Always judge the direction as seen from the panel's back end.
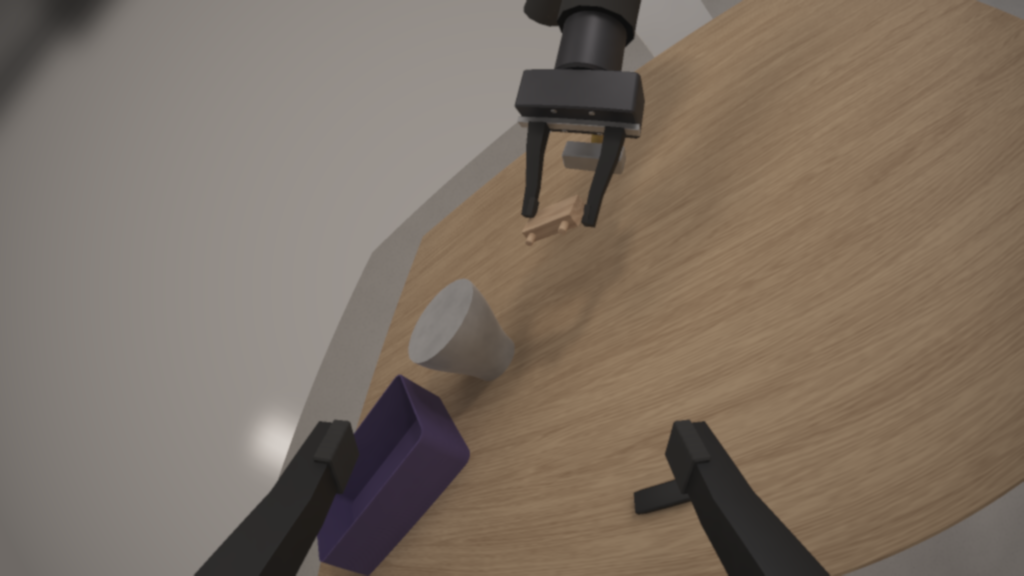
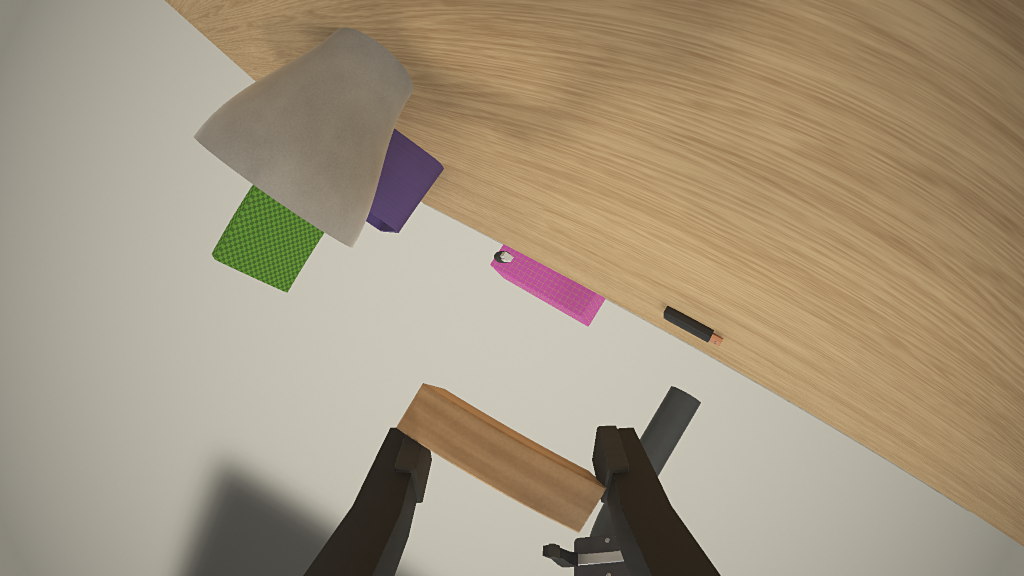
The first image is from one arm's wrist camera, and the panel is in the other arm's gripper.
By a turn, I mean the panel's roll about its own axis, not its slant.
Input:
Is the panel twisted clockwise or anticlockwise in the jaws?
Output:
Clockwise
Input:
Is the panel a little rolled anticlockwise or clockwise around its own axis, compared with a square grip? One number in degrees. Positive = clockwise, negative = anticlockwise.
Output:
30
